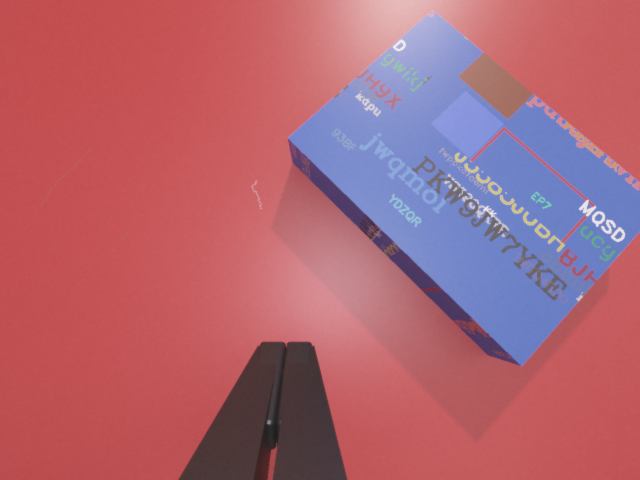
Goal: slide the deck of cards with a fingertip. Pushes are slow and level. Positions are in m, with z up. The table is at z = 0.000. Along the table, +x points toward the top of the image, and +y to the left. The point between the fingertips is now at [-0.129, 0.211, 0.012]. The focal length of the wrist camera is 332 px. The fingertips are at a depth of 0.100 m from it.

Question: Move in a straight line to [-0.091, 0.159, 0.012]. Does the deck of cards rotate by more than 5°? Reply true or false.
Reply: true

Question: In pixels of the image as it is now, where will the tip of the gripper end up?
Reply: [448, 230]

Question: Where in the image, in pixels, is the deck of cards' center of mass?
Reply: [459, 180]

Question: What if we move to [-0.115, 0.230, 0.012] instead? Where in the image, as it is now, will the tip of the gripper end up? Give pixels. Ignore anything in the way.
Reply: [223, 308]
